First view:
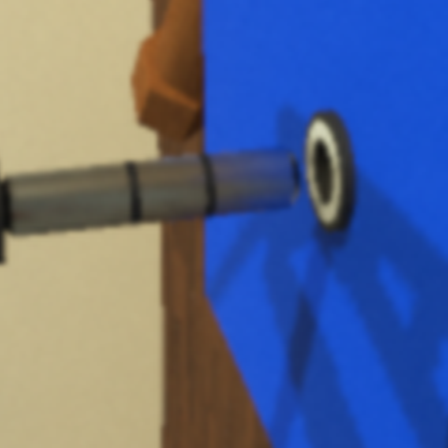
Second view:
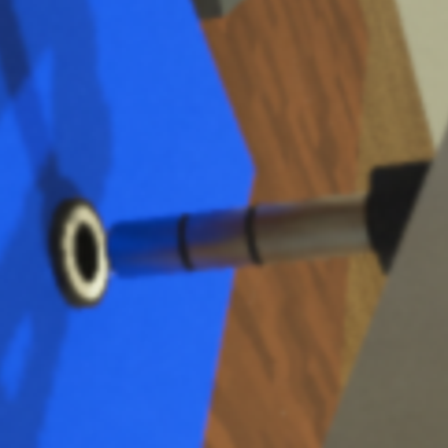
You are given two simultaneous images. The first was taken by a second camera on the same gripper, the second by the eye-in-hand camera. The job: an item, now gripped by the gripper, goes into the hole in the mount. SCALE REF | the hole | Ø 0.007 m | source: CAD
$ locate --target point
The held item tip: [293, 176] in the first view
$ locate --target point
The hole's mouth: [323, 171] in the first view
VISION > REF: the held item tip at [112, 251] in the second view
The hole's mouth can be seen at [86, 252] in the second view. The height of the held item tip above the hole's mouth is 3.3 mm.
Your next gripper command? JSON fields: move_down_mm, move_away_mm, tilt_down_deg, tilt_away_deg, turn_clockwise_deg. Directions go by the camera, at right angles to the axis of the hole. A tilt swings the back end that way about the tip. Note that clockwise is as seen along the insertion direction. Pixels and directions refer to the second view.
{"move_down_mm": -0.2, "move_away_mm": 0.3, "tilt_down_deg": 0, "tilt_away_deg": 0, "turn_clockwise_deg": 0}
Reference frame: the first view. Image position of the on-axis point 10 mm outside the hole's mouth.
[229, 181]
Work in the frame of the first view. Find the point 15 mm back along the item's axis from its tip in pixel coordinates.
[150, 191]
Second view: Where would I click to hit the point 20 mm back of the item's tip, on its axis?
[286, 231]
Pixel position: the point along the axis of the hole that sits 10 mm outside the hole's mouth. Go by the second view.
[169, 243]
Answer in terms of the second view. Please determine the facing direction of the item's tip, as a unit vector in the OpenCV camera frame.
[-0.99, 0.12, 0.10]
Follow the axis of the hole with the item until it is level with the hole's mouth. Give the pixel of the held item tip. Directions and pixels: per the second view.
[85, 254]
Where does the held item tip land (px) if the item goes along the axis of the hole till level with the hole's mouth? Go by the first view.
[324, 173]
